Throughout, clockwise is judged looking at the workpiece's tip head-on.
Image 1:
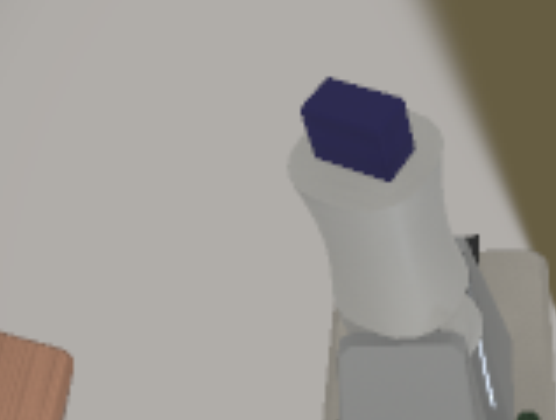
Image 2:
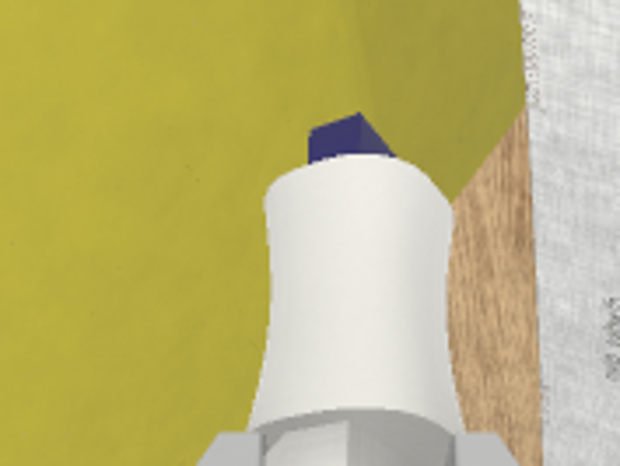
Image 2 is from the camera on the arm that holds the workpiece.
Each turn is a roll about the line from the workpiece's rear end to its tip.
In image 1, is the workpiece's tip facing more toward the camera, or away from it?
Toward
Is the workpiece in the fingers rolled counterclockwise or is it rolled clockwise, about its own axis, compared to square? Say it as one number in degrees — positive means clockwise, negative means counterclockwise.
+28
